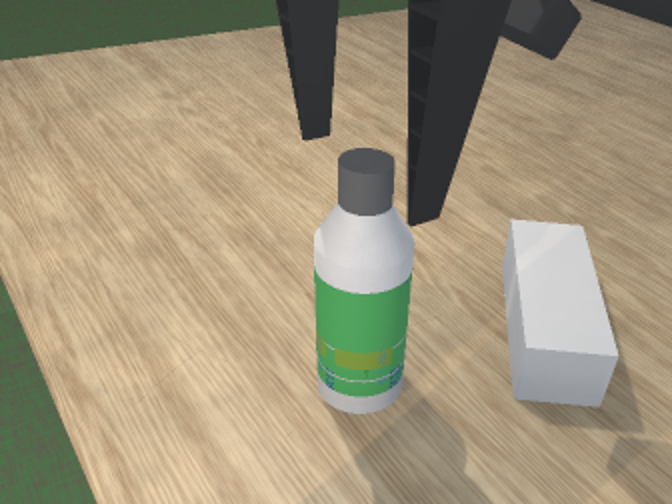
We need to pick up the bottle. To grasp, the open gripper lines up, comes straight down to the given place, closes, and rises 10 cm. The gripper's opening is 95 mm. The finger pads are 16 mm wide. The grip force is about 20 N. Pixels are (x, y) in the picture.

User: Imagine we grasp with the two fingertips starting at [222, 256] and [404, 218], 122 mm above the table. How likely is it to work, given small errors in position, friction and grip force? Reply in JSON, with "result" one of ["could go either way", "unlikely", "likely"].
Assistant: {"result": "could go either way"}
